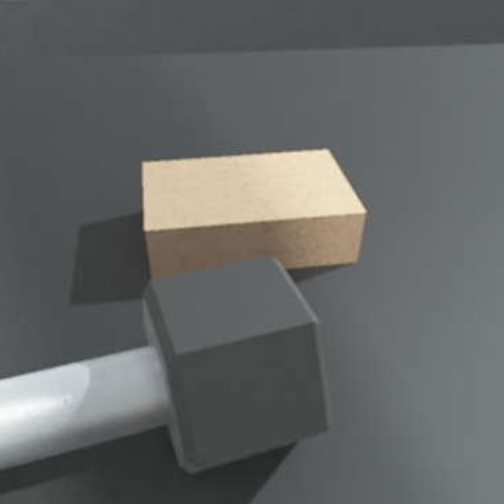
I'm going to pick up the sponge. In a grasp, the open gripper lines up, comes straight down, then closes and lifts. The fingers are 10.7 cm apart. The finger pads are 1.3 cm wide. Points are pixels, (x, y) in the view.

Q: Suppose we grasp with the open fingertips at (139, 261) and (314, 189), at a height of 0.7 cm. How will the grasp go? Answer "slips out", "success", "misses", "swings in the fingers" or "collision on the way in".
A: collision on the way in
